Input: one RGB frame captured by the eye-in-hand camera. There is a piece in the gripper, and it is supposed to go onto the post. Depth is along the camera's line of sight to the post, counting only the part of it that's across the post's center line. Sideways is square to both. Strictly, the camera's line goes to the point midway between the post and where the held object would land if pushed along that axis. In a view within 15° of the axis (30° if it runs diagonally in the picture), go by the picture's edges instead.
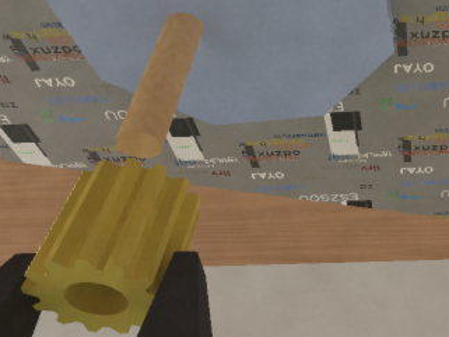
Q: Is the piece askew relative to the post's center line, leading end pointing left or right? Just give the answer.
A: right
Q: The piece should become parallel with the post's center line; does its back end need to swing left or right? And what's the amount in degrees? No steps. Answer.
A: right, 4 deg
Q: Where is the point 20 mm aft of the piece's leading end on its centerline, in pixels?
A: (101, 287)
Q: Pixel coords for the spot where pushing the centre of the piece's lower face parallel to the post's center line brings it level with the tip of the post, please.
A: (157, 149)
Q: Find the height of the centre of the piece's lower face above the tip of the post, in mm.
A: 12.5 mm
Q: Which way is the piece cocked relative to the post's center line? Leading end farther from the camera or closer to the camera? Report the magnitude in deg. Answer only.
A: farther, 5 deg
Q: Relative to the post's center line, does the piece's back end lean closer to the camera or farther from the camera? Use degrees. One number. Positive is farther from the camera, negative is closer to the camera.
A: -5
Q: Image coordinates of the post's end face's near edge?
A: (142, 132)
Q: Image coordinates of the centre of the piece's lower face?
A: (140, 197)
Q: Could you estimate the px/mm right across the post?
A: 4.6
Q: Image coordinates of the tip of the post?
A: (138, 145)
